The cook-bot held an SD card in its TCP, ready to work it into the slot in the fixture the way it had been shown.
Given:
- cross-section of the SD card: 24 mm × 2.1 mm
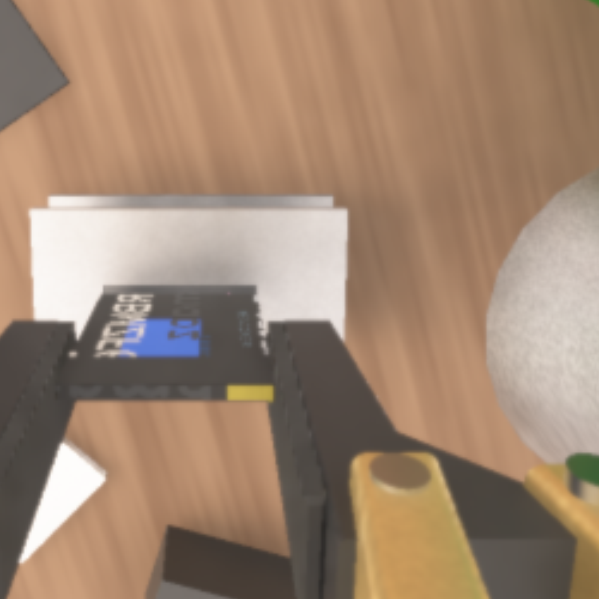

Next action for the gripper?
It's lined up and straight, so guide it straight in.
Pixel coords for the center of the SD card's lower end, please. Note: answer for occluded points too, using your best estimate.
[179, 299]
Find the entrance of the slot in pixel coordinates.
[180, 293]
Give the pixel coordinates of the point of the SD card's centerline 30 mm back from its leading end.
[166, 384]
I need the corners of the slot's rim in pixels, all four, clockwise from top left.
[103, 285], [257, 285], [257, 301], [103, 301]
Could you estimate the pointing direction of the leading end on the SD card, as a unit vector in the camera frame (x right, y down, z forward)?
[0.01, -0.15, 0.99]
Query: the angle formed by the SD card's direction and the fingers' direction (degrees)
4°
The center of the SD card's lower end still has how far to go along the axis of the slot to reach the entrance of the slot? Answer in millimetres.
4 mm
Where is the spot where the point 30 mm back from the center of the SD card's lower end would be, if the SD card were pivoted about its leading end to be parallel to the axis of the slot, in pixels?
[168, 384]
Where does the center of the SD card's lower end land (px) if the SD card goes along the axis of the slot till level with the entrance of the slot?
[180, 292]
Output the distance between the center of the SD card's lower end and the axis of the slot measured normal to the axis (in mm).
0 mm
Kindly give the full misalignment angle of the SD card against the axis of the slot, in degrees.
0°
